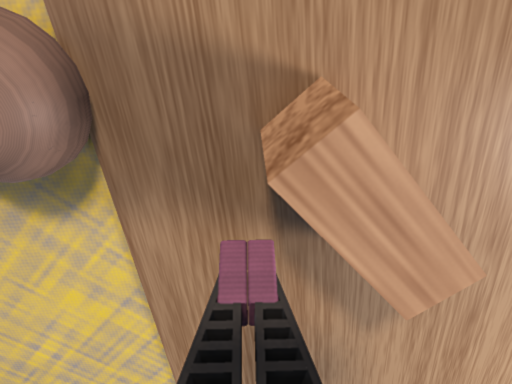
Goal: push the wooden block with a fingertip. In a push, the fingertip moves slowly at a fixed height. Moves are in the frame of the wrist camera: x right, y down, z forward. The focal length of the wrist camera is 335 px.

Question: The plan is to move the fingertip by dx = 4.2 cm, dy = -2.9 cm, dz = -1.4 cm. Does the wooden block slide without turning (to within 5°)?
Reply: No

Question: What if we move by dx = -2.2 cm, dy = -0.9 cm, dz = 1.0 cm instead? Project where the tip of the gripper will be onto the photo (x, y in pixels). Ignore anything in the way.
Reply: (193, 228)

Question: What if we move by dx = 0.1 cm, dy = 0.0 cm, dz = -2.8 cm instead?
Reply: (246, 271)

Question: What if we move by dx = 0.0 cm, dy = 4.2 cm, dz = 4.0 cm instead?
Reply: (249, 324)

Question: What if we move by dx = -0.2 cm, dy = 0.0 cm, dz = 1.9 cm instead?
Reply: (243, 246)

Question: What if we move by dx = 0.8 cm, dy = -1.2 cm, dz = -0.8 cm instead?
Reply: (270, 225)
